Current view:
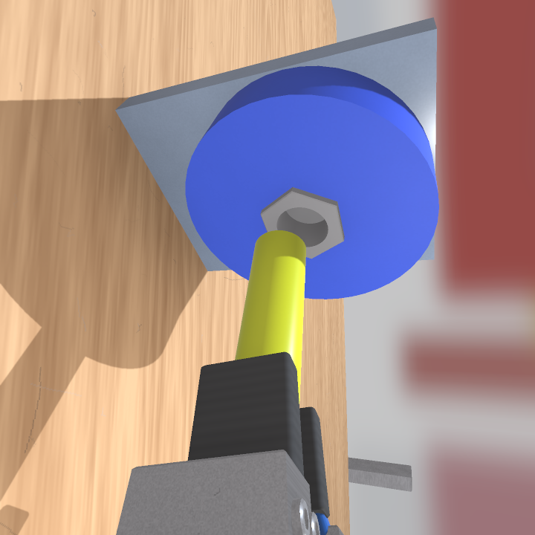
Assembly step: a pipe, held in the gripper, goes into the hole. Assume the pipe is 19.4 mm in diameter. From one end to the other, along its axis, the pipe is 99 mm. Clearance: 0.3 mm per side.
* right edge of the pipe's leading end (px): [305, 253]
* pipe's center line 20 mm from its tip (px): [275, 291]
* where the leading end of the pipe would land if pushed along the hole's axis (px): [285, 231]
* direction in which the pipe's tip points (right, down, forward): [0.10, -0.74, 0.67]
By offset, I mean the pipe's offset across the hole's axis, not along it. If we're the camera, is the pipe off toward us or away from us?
away from us
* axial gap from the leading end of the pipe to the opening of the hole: 10.4 mm
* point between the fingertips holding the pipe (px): [266, 395]
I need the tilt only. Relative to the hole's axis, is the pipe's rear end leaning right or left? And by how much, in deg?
7 deg right
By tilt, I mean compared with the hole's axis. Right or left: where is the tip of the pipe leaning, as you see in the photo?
left
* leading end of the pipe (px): [280, 249]
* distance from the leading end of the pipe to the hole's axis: 7.0 mm
